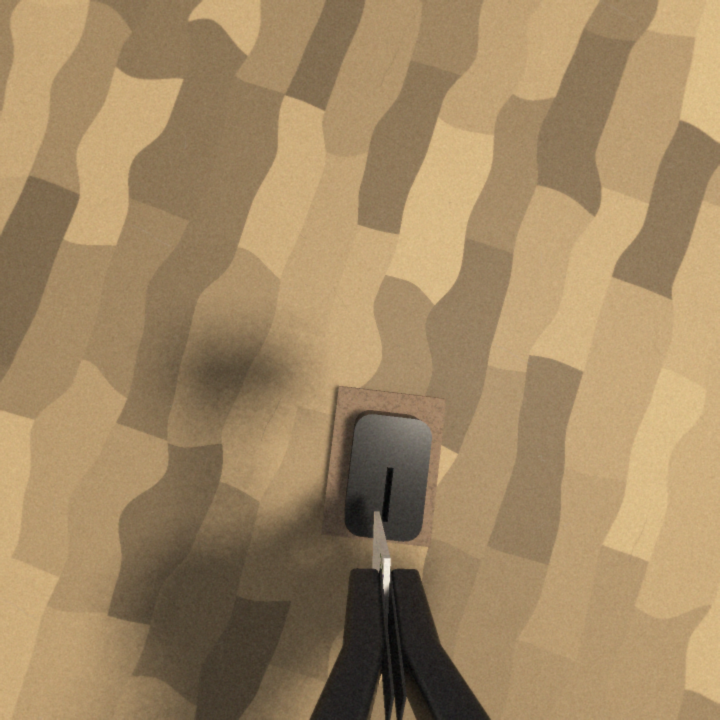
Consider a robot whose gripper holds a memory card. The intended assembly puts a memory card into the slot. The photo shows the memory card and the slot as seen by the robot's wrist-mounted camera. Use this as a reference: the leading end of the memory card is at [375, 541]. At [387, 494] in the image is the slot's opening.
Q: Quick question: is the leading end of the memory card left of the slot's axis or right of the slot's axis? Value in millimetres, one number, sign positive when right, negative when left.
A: -9.2

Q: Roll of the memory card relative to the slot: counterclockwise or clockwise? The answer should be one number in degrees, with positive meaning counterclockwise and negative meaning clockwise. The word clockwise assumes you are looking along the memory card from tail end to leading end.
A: 5

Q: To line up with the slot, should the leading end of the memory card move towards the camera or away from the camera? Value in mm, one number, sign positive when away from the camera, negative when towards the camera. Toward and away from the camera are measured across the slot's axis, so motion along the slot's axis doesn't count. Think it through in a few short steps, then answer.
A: Leading end at [375, 541], slot at [387, 494]
Gap along the axis ≈ 17.6 mm
Pushed straight in, it lands at [372, 521]
Its miss has a component of 22.6 px away from the camera
Scale that way ≈ 2.19 px/mm
Offset = 22.6 / 2.19 = 10.3 mm
Final answer: -10.3

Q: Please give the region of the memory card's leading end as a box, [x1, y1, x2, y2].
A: [372, 511, 379, 570]

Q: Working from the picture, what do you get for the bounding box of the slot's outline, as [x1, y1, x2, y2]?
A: [380, 467, 393, 522]

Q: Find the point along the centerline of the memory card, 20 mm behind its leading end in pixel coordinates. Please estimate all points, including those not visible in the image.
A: [381, 572]

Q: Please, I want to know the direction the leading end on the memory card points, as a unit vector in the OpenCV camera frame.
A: [-0.03, 0.02, 1.00]

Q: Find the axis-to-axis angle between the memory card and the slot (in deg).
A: 2
